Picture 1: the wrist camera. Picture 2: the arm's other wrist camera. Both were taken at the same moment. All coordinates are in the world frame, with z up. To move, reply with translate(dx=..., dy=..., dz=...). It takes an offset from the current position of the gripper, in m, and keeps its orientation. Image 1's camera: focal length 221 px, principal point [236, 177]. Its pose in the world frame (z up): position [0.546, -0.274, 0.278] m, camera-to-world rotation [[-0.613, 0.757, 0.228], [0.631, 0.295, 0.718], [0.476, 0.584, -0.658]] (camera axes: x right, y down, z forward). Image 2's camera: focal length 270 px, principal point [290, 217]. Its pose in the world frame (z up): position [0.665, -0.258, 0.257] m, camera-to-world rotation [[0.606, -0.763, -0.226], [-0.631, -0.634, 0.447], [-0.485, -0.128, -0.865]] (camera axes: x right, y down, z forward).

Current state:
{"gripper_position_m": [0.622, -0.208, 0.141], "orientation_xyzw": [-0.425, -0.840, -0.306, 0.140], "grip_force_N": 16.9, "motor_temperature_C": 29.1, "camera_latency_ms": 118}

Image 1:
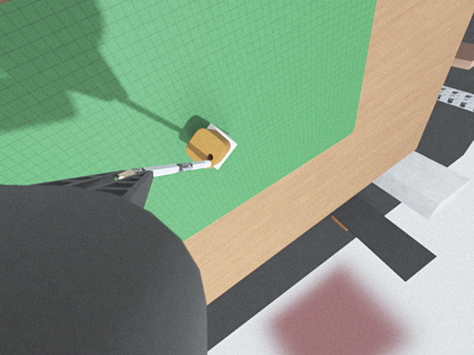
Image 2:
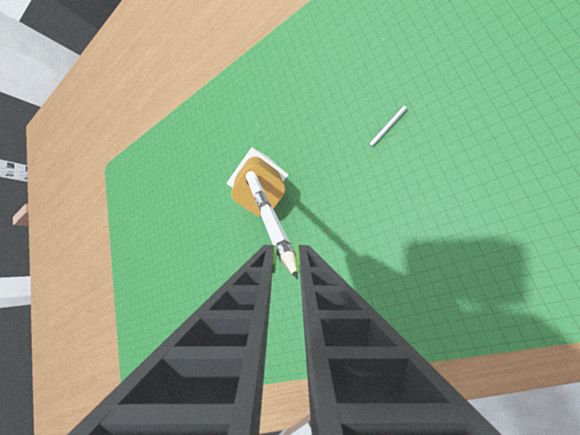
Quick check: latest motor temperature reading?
29.1 C
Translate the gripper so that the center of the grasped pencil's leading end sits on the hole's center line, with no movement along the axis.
translate(dx=-0.006, dy=-0.003, dz=-0.003)
